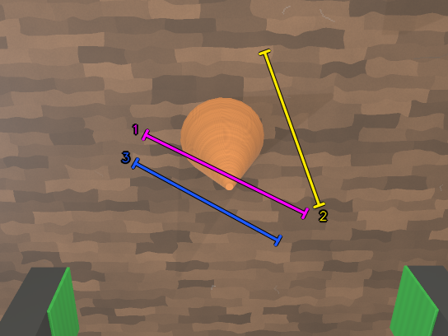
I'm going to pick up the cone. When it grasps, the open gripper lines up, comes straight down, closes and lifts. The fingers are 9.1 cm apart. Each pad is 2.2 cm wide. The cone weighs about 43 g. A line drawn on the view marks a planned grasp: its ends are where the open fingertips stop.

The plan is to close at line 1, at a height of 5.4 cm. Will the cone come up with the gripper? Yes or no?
Yes
